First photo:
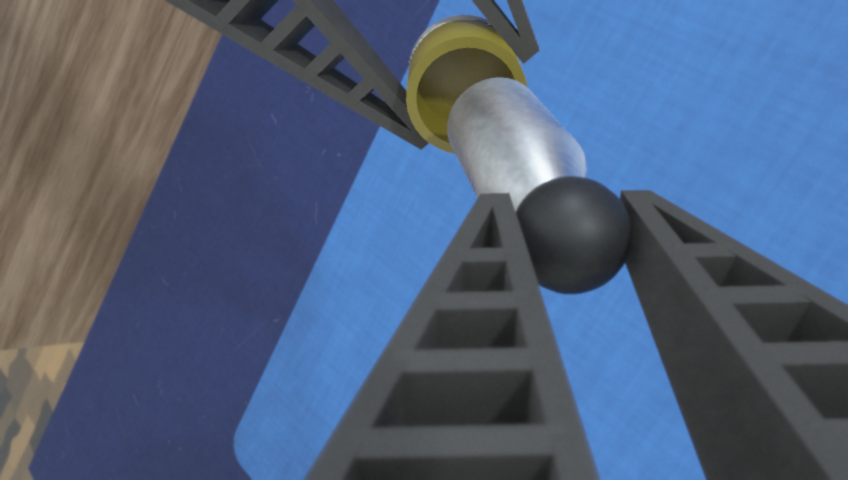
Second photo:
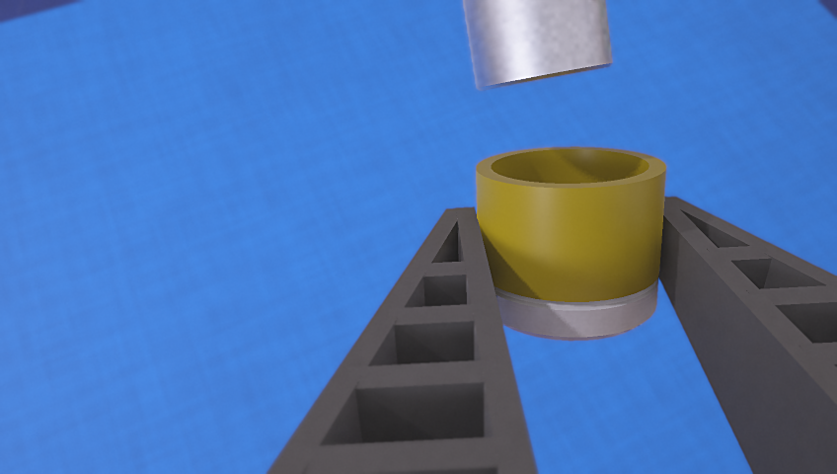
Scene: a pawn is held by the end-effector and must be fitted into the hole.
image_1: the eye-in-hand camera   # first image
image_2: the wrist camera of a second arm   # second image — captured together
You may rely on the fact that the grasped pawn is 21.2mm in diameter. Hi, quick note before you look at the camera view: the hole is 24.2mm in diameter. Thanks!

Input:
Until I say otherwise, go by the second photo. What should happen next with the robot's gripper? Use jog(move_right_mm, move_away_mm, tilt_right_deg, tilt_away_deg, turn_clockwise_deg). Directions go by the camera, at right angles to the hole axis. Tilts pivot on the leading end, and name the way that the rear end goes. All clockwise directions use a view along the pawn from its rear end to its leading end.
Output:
jog(4.0, -3.8, 8, -6, 0)
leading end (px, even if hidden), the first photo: [493, 123]
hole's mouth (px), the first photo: [466, 98]
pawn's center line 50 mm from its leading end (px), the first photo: [574, 241]
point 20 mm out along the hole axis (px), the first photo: [471, 130]
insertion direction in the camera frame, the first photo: [0.01, -0.52, 0.86]
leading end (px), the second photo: [543, 79]
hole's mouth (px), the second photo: [568, 164]
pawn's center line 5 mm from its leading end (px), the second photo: [539, 46]
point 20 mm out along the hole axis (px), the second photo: [570, 31]
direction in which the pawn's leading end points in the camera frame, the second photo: [0.18, 0.97, 0.19]
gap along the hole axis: 12.8 mm
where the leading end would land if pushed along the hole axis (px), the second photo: [542, 159]
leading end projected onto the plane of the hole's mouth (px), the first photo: [489, 103]
